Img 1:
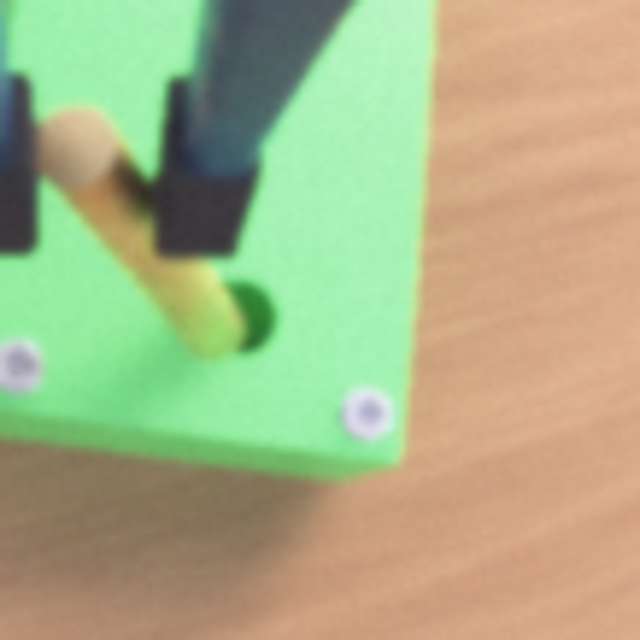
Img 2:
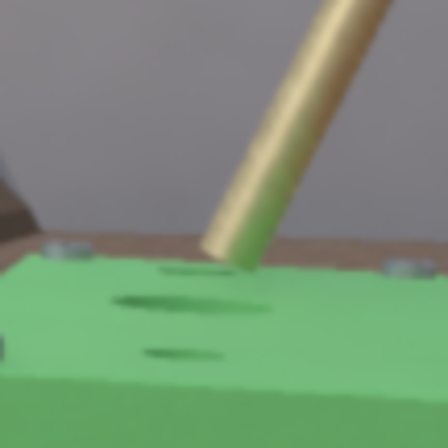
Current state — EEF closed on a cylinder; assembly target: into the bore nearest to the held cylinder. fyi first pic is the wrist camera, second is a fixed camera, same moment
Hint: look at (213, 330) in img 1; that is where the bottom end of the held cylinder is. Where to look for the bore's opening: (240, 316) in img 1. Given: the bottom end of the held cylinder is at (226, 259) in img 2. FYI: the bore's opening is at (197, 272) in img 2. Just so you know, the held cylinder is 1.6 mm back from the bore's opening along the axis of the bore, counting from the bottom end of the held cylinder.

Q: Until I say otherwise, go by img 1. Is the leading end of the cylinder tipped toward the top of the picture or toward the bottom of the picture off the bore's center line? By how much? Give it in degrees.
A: Down, 4°

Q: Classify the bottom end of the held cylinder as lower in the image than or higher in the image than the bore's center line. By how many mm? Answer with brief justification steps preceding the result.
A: Leading end at (213, 330), bore at (240, 316)
Gap along the axis ≈ 1.6 mm
Pushed straight in, it lands at (210, 332)
Its miss has a component of 16.5 px toward the bottom of the picture
Scale that way ≈ 8.0 px/mm
Offset = 16.5 / 8.0 = 2.1 mm
Answer: Lower, 2.1 mm
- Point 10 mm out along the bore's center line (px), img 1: (259, 301)
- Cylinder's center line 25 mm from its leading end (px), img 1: (171, 274)
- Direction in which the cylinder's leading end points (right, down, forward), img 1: [0.29, 0.11, 0.95]
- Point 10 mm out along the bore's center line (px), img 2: (202, 191)
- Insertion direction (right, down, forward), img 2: [-0.05, 0.98, 0.17]
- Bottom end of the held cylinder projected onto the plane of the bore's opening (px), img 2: (225, 272)
